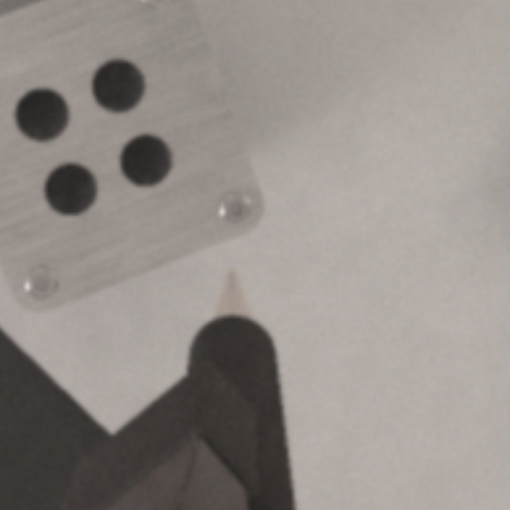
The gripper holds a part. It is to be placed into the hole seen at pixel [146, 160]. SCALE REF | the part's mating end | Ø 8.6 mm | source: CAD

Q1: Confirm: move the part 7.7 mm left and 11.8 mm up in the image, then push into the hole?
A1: No. Tilt the part's rear end 11 deg right and 2 deg down in the image, pivoting on its tip. Then make that move, and guide it straight in.
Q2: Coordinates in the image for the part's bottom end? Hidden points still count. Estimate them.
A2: (232, 275)
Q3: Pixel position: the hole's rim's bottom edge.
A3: (146, 187)
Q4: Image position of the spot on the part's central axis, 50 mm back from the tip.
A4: (232, 353)
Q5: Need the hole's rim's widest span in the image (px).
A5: 54 px
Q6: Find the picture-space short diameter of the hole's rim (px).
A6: 52 px
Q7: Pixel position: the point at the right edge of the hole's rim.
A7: (172, 160)
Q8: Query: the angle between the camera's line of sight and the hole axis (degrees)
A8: 12 deg
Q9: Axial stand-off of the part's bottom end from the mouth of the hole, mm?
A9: Unclear when looking along the axis: roughly 35 to 62 mm. A side view would settle it.
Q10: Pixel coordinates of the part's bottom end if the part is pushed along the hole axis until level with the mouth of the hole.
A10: (189, 224)
